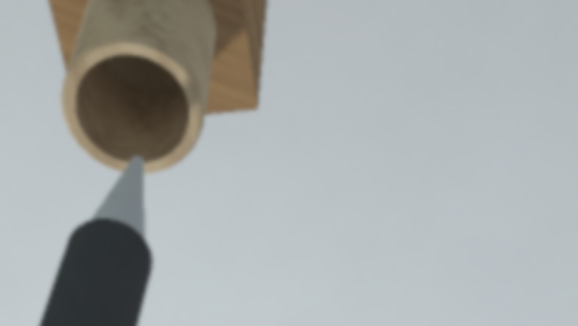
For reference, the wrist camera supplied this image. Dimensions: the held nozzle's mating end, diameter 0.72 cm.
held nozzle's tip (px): [137, 161]
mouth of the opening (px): [132, 110]
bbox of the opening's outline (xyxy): [75, 54, 189, 163]
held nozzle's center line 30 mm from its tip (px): [93, 312]
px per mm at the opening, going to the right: 8.9
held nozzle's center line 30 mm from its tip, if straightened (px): [106, 313]
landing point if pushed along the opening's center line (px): [141, 144]
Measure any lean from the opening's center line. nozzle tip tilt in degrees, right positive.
3
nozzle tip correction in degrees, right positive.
-3
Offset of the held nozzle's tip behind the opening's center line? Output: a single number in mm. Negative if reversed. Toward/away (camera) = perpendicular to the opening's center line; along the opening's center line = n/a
+3.9
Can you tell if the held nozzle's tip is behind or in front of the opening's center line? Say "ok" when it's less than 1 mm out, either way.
behind
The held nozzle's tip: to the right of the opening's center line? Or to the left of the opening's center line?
right
